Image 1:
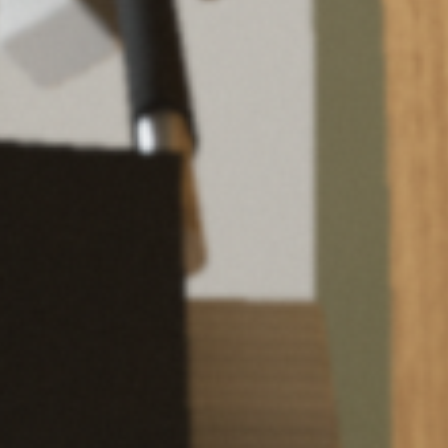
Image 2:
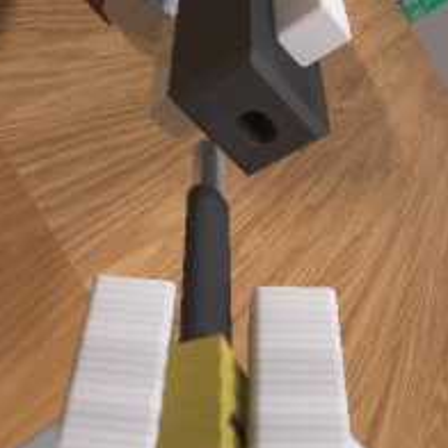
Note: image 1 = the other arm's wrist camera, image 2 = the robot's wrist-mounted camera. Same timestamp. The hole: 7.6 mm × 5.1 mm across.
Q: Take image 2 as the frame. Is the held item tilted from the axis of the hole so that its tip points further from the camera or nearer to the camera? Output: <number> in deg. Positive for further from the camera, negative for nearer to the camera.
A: 7

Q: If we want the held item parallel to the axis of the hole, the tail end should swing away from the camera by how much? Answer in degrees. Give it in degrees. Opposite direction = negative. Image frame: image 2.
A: 7

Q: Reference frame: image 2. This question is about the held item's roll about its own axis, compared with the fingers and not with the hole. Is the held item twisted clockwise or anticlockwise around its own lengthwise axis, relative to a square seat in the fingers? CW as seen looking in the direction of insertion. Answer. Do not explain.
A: Anticlockwise

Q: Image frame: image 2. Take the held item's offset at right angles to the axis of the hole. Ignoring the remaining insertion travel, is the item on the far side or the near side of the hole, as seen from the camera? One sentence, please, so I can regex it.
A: It is on the far side.

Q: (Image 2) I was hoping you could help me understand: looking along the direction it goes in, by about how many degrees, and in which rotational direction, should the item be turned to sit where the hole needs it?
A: 16° counterclockwise

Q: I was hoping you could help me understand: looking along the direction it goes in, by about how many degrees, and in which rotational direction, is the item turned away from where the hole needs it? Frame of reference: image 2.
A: 16° clockwise
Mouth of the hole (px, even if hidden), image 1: [61, 253]
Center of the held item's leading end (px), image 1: [180, 254]
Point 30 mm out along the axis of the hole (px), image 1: [76, 47]
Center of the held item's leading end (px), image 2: [209, 155]
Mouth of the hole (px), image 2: [256, 128]
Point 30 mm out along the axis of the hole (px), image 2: [261, 266]
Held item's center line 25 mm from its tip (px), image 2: [207, 253]
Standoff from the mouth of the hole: 0.5 mm
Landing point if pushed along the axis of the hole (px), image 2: [209, 153]
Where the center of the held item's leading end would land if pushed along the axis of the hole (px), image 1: [180, 258]

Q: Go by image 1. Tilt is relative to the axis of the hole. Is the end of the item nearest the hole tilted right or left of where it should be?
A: right

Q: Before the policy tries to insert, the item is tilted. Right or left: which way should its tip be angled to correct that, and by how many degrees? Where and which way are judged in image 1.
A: Left, 5 degrees

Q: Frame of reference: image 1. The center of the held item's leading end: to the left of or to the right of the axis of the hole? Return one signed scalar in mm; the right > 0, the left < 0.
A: 9.5

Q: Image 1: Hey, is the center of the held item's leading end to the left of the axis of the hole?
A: No
